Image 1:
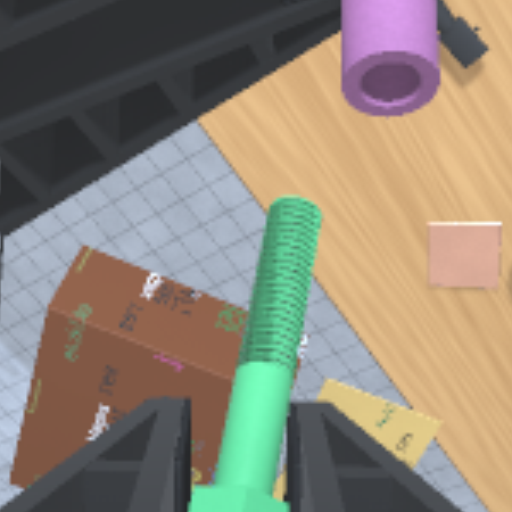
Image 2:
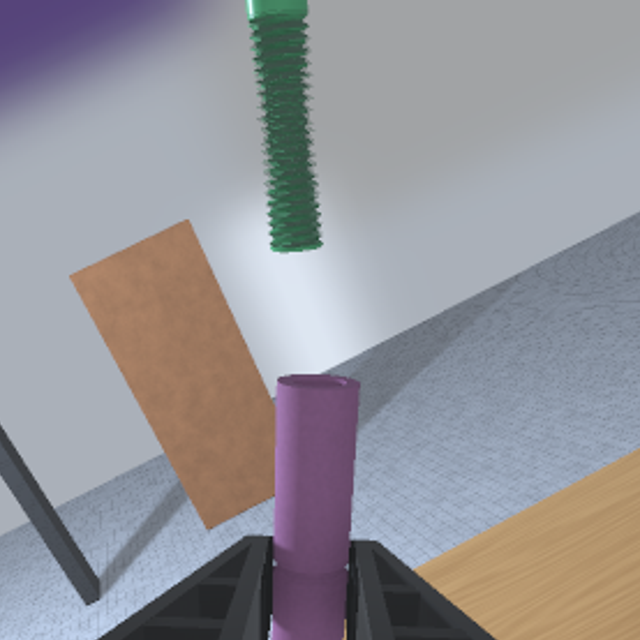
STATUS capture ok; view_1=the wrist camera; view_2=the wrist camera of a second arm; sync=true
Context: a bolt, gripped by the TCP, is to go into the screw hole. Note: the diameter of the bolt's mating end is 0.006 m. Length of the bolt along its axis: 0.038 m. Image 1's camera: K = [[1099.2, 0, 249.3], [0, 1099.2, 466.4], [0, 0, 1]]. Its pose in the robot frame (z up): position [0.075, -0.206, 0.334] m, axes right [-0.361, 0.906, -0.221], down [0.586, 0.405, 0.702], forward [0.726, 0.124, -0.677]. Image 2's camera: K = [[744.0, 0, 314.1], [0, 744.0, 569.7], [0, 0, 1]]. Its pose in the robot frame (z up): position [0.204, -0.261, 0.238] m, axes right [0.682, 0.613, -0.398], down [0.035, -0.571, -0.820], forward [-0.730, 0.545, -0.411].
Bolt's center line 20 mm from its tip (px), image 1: (265, 374)
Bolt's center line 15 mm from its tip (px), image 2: (283, 84)
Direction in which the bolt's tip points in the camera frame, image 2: [0.08, 0.85, 0.51]
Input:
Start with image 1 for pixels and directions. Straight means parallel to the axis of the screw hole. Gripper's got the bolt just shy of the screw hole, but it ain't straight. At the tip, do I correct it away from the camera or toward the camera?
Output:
Toward
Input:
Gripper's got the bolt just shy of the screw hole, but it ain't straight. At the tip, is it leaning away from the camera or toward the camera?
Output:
Away
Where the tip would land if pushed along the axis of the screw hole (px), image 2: (292, 396)
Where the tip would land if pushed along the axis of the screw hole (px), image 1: (296, 90)
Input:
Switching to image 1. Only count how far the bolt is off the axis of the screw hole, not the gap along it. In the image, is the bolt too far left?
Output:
Yes
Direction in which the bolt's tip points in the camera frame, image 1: [0.17, -0.90, 0.40]
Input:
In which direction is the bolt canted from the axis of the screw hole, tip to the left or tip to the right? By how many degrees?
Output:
Right, 8.1°
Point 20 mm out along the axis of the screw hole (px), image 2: (325, 210)
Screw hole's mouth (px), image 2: (318, 381)
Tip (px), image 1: (295, 212)
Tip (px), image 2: (296, 248)
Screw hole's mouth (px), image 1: (390, 85)
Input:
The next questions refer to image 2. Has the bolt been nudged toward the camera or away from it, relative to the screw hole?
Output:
Toward it
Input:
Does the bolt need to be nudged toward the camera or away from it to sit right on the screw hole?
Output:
Away from it
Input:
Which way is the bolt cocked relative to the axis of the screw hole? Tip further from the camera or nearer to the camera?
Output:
Further
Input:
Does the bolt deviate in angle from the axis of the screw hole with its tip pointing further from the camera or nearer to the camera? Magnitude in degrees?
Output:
Further, 6.4°
